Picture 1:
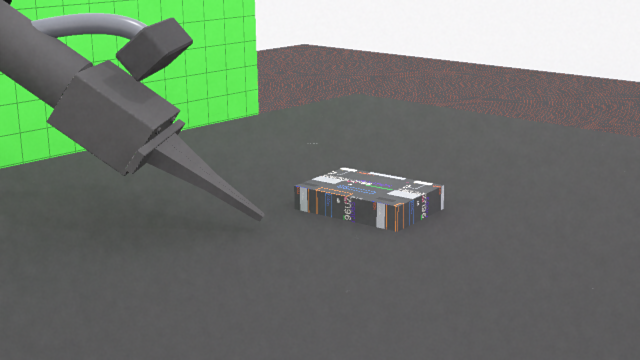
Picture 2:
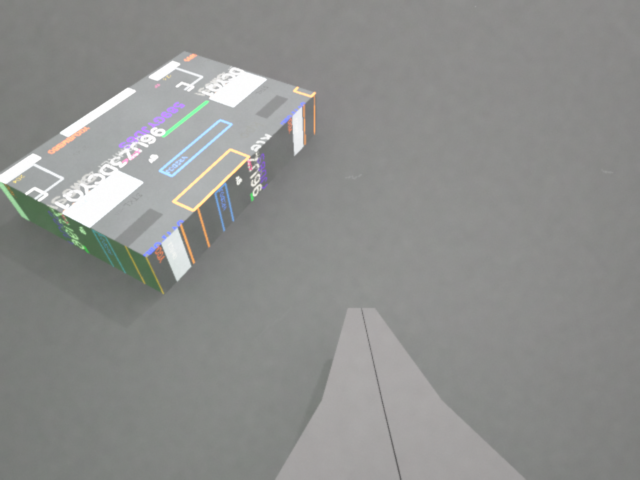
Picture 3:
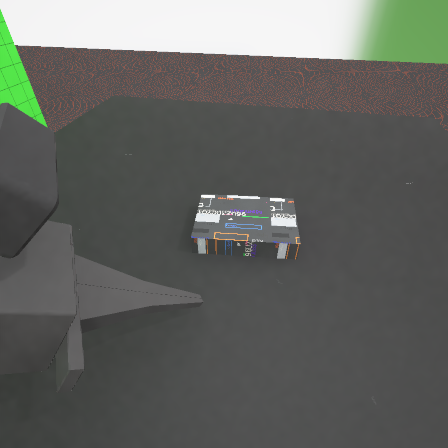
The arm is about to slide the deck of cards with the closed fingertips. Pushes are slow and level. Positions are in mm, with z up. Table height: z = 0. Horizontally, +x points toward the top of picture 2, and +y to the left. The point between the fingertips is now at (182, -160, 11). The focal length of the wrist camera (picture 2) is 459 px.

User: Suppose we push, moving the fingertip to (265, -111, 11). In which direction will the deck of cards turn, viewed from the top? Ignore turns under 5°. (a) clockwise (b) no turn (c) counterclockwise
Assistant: c

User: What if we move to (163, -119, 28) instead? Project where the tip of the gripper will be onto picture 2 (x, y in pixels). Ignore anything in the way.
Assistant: (169, 352)
